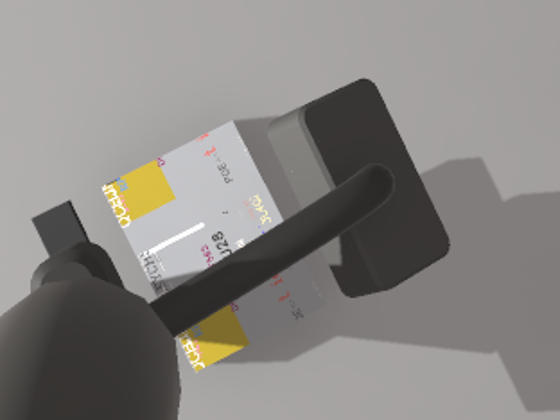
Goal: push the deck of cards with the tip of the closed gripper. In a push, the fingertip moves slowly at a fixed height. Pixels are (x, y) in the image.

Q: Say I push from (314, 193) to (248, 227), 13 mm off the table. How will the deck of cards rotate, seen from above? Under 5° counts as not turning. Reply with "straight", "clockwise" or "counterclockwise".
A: straight
